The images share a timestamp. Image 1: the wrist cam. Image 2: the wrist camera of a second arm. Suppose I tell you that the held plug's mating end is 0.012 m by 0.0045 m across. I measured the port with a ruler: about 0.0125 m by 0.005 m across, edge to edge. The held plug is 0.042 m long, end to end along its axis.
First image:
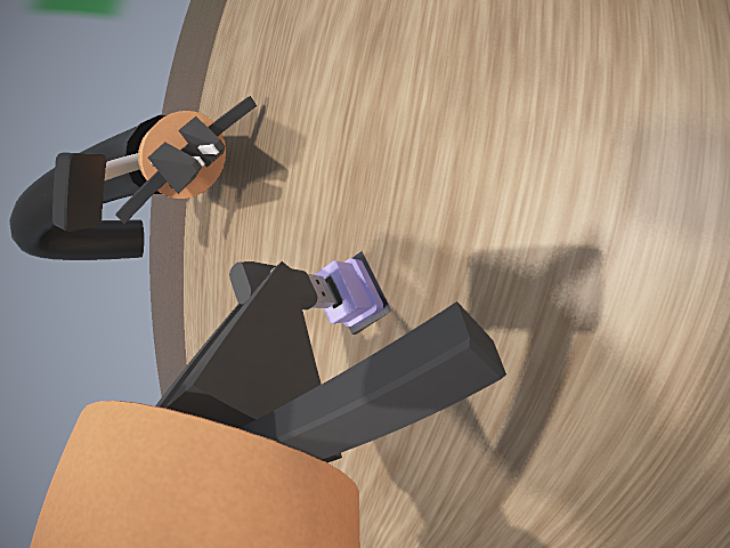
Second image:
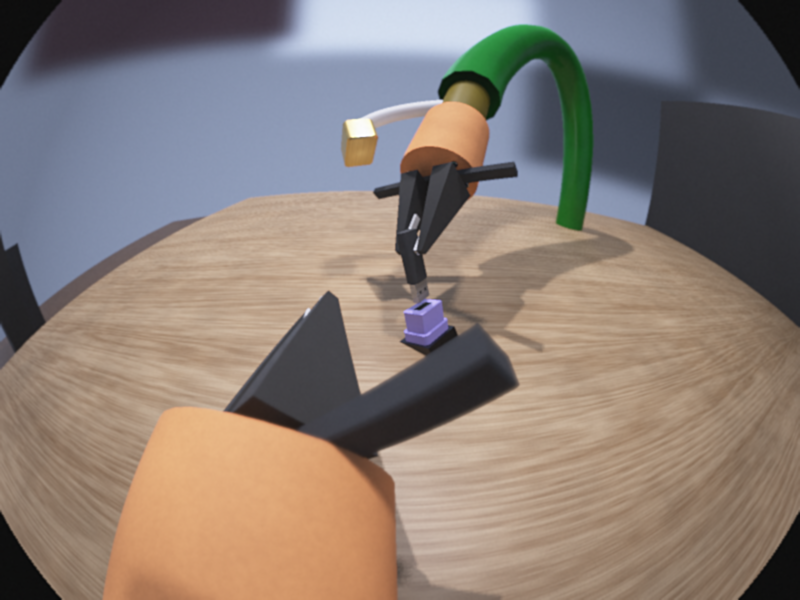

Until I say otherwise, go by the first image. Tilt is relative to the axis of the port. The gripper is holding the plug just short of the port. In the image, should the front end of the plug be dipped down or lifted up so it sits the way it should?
up
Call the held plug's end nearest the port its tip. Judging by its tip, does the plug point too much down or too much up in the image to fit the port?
down
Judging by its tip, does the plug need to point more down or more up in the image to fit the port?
up
